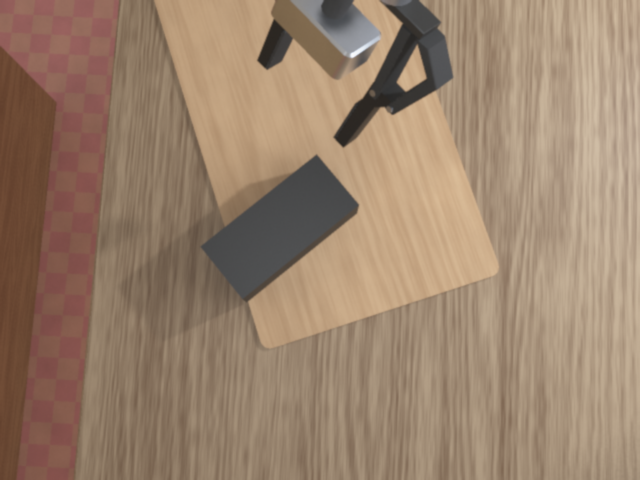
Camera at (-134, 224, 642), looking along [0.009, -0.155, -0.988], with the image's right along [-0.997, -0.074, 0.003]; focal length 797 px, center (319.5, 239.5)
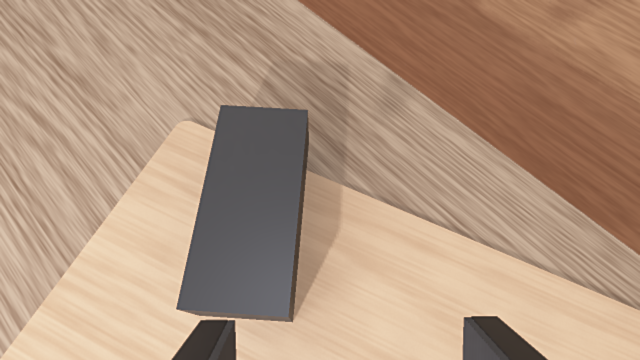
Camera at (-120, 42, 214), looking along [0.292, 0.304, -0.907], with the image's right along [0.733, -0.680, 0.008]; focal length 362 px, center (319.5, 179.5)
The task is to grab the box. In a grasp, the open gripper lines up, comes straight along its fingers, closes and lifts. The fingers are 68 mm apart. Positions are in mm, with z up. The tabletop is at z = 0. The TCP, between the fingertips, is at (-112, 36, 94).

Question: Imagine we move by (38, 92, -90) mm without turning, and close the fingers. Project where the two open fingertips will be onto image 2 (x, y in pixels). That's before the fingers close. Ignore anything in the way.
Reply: (224, 184) and (331, 183)

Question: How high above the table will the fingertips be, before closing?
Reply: 4 mm

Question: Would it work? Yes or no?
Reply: No

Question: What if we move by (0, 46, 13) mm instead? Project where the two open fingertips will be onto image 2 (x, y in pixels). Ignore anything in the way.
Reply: (136, 224) and (358, 222)
